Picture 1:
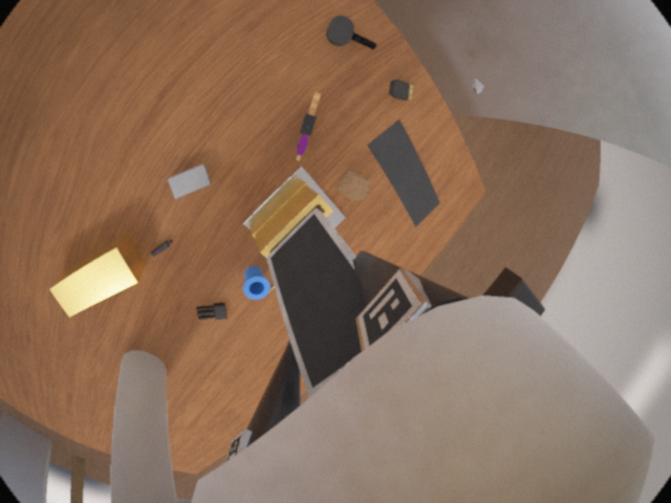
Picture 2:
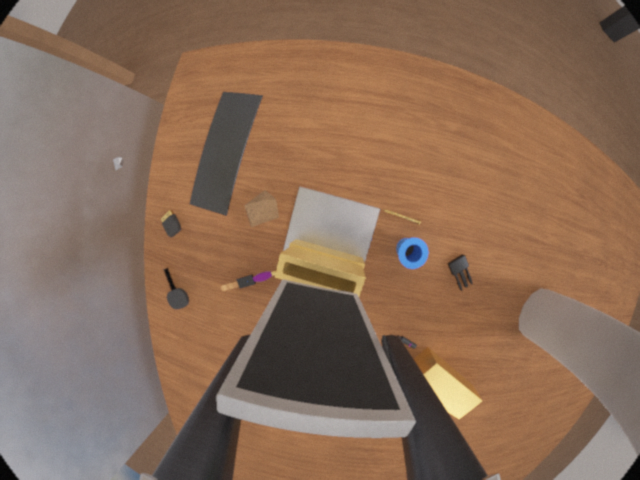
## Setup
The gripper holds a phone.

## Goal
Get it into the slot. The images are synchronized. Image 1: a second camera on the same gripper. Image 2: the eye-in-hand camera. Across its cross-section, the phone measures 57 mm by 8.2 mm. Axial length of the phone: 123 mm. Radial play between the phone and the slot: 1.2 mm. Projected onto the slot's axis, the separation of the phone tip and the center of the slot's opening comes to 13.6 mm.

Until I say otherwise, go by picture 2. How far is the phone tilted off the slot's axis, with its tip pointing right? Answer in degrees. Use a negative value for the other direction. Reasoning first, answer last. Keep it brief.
Tip at [319, 292]
50 mm back along its center line: [319, 320]
If it were straight, that would be at [309, 322]
The difference has a component of 8.4 px right
At about 1.85 px/mm, that's 8.4 / 1.85 = 4.5 mm
Its rear end leans asin(4.5 / 50) = 5° that way, so its tip points left
So: -5
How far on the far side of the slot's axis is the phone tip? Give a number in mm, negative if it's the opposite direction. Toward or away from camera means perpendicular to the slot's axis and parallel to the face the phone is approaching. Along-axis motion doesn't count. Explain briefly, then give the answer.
Picture 2: tip at [319, 292], slot at [319, 278]
Picture 1: tip at [293, 235], slot at [297, 231]
Let g be the gap along the axis, d the offset away from picture 2's camera, and s the offset to the right in picture 2
s ≈ 3.6 mm
In picture 2 it looks 9.7 mm out along the axis: 0.31 g + 0.95 d - 0.03 s = 9.7
In picture 1 it looks 1.2 mm out along the axis: 0.45 g - 0.89 d + 0.09 s = 1.2
Solving: g = 13.6 mm, d = 5.9 mm
So: +5.9
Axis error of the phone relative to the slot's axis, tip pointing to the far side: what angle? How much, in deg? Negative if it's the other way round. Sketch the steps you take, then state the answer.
If it were straight, the phone would be seen about 21° from end-on
It's seen about 18° from end-on
Its rear end leans 21 - 18 = 3° to the near side, so its tip points to the far side
So: +3
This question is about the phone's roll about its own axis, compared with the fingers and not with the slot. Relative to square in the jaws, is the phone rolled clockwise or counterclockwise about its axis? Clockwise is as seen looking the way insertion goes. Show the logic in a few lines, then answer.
Across its tip, its midline runs from [281, 284] to [356, 298]
Square in the fingers, that would run from [280, 291] to [357, 291]
So it's rolled about 12° clockwise
So: Clockwise
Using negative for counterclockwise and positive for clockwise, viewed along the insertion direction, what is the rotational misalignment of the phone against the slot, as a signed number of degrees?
-3°
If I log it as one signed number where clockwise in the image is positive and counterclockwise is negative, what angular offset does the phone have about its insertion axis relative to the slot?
-3°
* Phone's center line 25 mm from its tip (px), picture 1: [301, 252]
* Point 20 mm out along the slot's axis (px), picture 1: [303, 240]
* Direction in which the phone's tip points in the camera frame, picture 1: [-0.36, -0.52, 0.77]
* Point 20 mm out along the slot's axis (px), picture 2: [316, 286]
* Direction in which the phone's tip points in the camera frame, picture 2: [0.00, -0.10, 0.99]
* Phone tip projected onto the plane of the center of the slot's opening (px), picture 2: [321, 286]
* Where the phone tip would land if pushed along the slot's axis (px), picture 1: [289, 229]
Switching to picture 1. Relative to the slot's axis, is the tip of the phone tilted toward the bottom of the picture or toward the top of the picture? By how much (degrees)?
6° up
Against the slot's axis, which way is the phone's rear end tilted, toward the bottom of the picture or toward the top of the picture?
Down
